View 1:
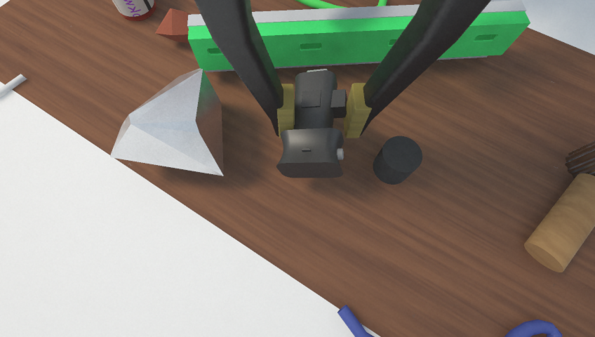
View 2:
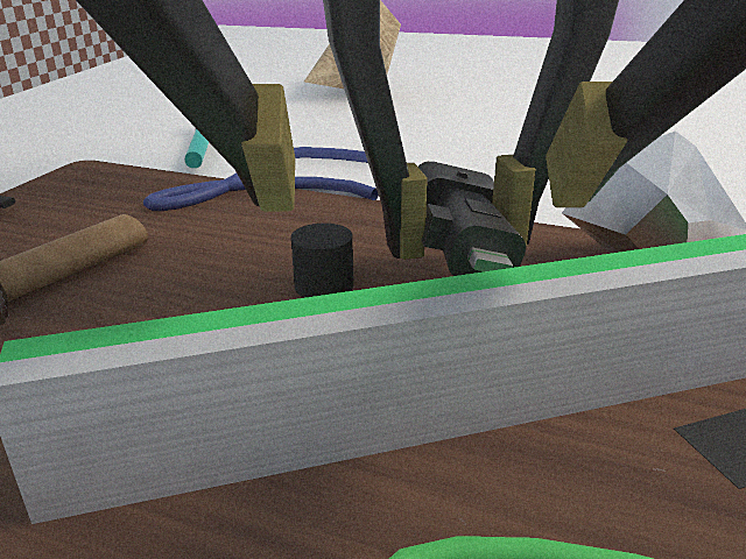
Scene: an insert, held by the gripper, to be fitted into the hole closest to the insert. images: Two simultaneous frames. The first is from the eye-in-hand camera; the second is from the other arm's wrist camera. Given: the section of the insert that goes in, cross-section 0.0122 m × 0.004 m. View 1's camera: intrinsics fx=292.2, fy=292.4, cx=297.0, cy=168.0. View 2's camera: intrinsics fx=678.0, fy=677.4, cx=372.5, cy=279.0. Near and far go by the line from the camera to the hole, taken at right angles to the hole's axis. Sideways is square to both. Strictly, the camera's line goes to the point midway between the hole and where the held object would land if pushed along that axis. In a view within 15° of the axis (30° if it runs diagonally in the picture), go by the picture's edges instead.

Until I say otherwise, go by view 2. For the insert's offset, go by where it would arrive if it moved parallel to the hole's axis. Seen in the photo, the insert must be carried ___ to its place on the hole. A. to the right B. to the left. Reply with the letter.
A
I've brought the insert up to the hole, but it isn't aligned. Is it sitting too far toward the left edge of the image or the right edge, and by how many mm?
The left edge, 1.6 mm
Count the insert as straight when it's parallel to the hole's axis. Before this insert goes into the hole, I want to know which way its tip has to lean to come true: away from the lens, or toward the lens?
Away from the lens
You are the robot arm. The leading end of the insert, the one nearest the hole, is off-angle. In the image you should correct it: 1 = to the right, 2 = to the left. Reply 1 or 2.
1
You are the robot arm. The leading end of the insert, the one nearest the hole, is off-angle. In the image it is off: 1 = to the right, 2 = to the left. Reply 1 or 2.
2
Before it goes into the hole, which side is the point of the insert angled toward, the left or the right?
It's angled toward the left.
